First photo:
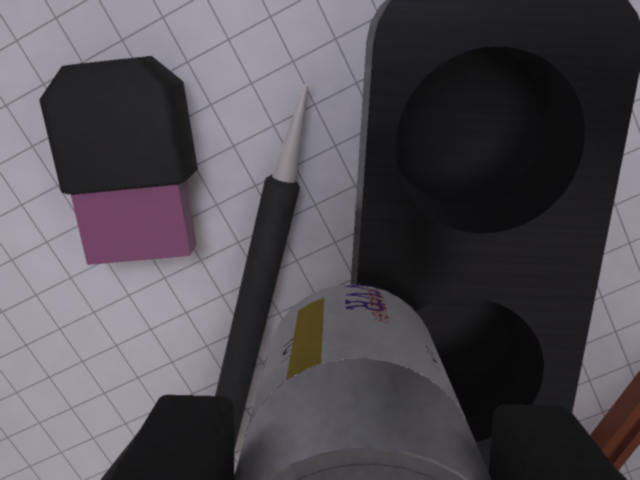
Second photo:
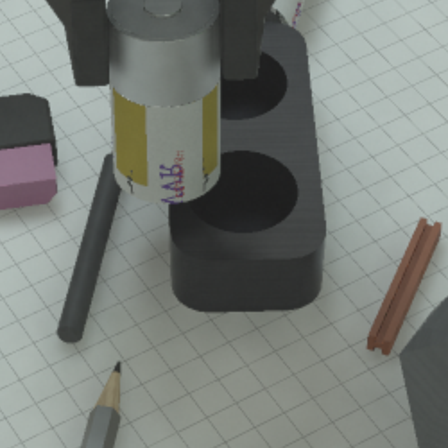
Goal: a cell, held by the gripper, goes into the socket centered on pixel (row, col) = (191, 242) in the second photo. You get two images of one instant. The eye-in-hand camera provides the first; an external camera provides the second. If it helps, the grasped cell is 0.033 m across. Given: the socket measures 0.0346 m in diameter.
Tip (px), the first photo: (351, 364)
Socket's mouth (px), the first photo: (459, 373)
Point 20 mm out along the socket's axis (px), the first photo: (480, 431)
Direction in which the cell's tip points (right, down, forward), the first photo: [0.02, -0.20, 0.98]
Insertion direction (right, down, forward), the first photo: [0.02, -0.32, 0.95]
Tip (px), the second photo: (167, 169)
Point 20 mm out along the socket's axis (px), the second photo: (243, 146)
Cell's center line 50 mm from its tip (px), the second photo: (163, 38)
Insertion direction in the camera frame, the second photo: [0.03, 0.66, 0.75]
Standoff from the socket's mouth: 6.0 mm
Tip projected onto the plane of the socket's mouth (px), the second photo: (167, 182)
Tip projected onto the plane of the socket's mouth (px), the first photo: (350, 349)
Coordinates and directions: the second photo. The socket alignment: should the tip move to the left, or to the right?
Right
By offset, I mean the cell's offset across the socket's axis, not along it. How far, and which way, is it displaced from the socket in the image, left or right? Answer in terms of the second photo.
23.2 mm left
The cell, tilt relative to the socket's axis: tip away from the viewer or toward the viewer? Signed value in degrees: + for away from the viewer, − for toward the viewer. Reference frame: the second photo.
-7
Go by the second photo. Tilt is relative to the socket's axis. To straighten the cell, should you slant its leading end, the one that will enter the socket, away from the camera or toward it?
away
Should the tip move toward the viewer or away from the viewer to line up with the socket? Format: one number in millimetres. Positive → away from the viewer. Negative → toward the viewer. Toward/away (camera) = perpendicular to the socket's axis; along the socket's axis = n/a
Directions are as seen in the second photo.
-3.3
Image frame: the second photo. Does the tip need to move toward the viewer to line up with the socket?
Yes
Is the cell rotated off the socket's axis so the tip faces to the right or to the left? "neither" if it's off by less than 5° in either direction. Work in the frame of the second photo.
neither
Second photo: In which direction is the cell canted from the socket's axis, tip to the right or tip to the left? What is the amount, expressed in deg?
Right, 1°
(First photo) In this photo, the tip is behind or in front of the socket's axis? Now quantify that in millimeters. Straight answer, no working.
In front, 10.3 mm
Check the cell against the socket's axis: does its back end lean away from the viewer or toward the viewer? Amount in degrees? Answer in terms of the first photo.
Toward, 7°
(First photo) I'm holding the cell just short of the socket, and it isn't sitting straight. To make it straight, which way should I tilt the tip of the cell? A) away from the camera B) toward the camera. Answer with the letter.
B
